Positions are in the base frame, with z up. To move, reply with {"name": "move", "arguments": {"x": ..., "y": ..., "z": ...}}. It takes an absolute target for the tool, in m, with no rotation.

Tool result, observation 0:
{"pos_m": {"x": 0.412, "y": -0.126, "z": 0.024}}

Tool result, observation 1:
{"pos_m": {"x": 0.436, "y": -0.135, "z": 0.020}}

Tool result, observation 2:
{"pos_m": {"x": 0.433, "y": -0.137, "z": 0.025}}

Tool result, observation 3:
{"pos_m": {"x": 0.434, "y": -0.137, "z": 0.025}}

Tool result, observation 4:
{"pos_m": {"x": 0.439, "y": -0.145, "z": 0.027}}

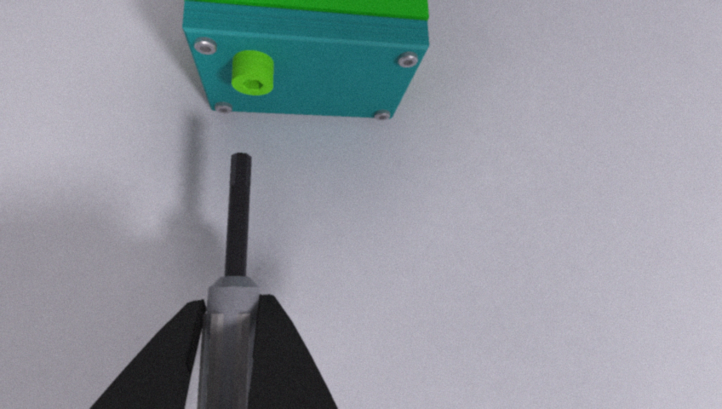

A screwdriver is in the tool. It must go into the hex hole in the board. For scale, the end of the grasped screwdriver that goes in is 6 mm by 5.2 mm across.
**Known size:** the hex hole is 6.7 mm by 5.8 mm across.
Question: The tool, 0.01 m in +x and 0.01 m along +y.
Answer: {"name": "move", "arguments": {"x": 0.449, "y": -0.135, "z": 0.027}}
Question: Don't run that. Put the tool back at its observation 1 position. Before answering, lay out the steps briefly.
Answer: Now at {"x": 0.439, "y": -0.145, "z": 0.027}
Move by {"x": -0.003, "y": 0.010, "z": -0.007}
x: 0.439 - 0.003 = 0.436
y: -0.145 + 0.010 = -0.135
z: 0.027 - 0.007 = 0.020
=> {"name": "move", "arguments": {"x": 0.436, "y": -0.135, "z": 0.020}}
